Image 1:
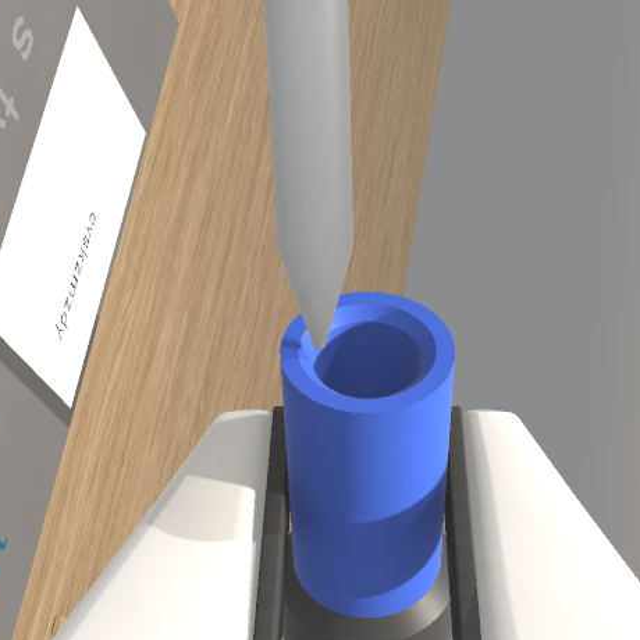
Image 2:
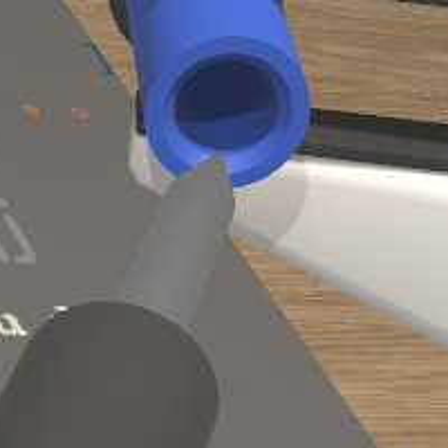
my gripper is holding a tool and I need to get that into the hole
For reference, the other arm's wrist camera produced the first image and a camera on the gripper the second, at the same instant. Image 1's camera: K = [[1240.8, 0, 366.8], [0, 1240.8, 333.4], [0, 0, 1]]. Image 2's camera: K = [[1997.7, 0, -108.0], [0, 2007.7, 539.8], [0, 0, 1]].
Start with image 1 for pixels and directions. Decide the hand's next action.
Swing the tool's tail end 16° toward the camera, pivoting on its tip. Move the tool 4 mm right. Then push it straight in.
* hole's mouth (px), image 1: (367, 349)
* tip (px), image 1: (319, 347)
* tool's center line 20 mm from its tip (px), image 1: (309, 82)
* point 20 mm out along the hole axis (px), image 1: (367, 121)
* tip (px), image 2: (219, 157)
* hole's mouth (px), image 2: (227, 114)
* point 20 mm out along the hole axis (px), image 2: (255, 237)
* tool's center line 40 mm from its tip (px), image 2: (105, 420)
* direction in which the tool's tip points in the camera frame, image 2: [0.31, -0.57, 0.76]
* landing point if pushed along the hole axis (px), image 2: (219, 155)
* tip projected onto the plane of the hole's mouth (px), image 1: (319, 349)
